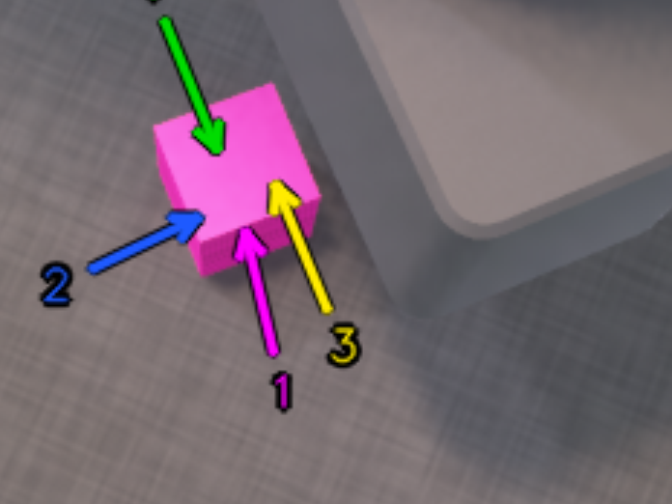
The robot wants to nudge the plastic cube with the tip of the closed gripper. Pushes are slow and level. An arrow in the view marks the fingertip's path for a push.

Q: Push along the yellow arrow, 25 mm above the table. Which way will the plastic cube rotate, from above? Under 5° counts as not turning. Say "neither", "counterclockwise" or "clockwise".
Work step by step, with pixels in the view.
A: The push goes from (327, 309) to (276, 185).
In the view, it goes mostly up.
The center of mass is at (235, 184). Projected to the push's height, it's at (236, 171).
The push's line passes right of the center of mass.
Pushing up, right of the center of mass, turns it counterclockwise.
Answer: counterclockwise
